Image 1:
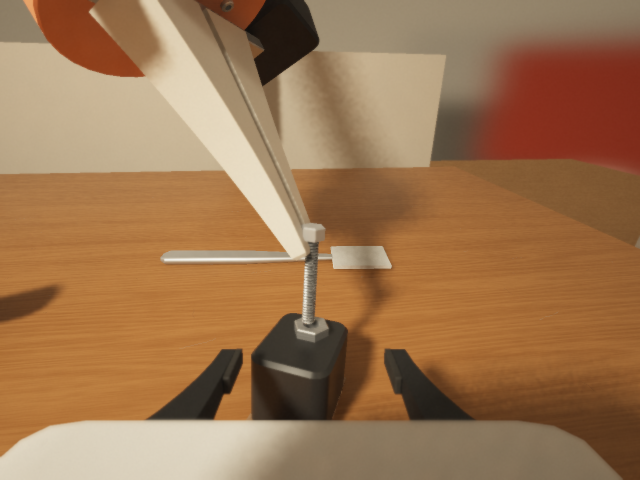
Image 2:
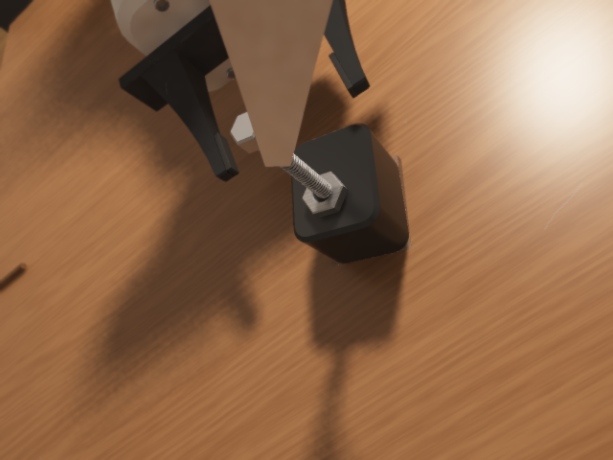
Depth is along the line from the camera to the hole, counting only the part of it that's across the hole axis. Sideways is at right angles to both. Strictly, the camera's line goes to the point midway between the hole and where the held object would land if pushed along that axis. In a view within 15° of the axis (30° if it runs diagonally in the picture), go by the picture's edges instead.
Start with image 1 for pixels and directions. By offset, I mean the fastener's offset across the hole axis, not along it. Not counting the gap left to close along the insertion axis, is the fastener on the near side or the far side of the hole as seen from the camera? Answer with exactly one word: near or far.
far
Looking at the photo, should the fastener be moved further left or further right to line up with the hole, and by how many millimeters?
Further right, 1.3 mm
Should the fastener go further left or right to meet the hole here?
right
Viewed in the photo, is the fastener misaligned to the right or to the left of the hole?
Left
